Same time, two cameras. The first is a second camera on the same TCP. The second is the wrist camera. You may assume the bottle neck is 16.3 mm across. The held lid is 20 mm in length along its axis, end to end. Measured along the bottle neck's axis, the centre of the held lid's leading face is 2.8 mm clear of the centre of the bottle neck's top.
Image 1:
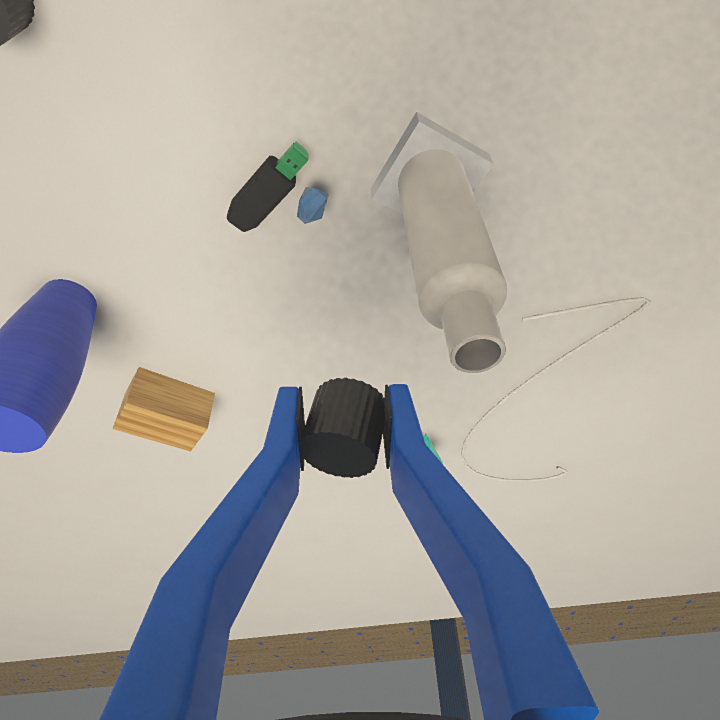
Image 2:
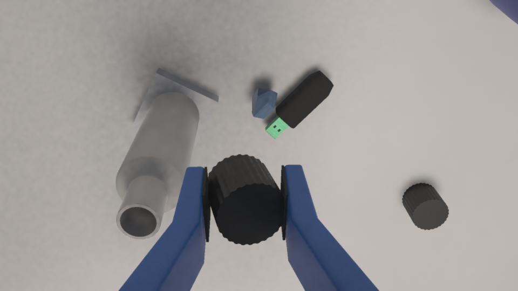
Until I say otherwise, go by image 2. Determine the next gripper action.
Tilt the held lid's tail end 13° left and 3° away from the camera, pivoting on its leading end. Move the held lid 32.1 mm left and 25.0 mm away from the camera. Then slide it straight on.
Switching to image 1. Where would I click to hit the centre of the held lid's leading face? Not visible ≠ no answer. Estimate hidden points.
(351, 402)
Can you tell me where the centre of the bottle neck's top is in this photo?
(478, 355)
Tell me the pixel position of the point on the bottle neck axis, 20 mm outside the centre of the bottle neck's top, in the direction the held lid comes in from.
(492, 410)
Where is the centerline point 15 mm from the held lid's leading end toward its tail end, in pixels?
(340, 442)
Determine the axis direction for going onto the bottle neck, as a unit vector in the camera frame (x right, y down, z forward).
[-0.03, -0.73, 0.68]
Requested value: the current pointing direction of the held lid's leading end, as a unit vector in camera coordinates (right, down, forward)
[0.20, -0.72, 0.67]
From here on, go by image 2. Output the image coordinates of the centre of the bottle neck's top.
(138, 222)
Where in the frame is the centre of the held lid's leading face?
(237, 183)
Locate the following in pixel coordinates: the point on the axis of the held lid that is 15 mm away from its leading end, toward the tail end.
(248, 206)
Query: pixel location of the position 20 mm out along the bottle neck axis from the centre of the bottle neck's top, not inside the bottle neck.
(126, 258)
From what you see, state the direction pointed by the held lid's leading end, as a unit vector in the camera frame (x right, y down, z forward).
[-0.26, -0.42, 0.87]
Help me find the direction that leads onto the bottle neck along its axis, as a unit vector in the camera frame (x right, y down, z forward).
[-0.03, -0.44, 0.90]
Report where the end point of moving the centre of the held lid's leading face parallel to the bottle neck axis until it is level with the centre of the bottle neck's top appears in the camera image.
(237, 179)
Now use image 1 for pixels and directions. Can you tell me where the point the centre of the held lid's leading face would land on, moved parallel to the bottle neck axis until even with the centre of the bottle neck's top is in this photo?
(351, 395)
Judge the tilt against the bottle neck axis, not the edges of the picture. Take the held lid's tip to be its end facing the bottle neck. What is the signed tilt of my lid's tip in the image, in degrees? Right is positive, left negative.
13°
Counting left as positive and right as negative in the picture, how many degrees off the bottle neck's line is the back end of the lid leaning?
13°
